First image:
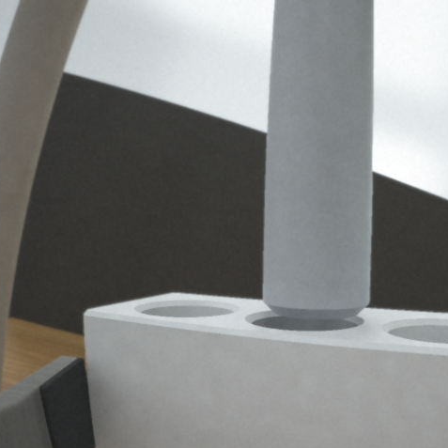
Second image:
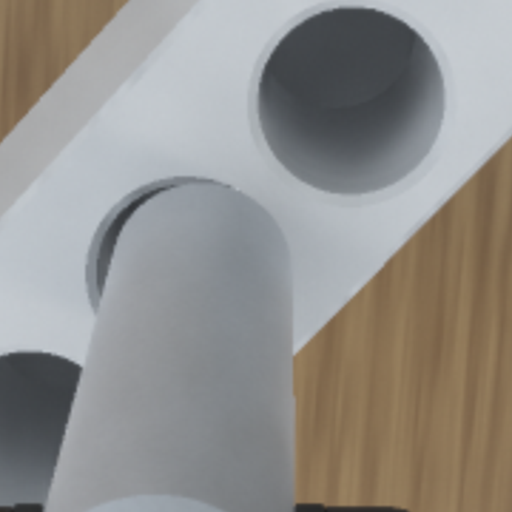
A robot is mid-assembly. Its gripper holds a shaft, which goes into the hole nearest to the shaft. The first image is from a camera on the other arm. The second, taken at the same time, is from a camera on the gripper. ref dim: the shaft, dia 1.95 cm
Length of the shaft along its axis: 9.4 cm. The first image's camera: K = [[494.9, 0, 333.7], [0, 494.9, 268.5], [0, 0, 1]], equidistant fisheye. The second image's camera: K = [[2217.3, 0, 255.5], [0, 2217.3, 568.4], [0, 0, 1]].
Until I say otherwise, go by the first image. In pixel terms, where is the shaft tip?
[315, 312]

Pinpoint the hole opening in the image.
[304, 318]

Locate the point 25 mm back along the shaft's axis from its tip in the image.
[318, 176]

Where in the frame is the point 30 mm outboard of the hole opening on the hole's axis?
[308, 157]

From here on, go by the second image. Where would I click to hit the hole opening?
[187, 276]

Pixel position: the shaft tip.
[202, 267]

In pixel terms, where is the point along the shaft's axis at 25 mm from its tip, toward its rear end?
[194, 336]

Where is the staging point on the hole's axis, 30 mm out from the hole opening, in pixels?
[178, 362]

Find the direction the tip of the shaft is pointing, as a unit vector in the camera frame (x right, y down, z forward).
[0.01, -0.40, 0.92]

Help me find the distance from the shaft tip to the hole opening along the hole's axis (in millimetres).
1

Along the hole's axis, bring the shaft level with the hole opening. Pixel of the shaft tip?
[203, 263]

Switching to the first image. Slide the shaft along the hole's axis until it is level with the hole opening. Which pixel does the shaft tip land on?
[315, 320]

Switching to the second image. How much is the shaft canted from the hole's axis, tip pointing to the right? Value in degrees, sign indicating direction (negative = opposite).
1

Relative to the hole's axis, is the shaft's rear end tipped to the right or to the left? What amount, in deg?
1° left

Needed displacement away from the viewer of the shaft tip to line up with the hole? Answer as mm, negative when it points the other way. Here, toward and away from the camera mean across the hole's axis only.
2

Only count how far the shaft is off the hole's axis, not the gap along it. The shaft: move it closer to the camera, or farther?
Farther

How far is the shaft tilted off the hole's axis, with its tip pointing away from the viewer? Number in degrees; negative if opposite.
0

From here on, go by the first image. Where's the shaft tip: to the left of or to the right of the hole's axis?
right
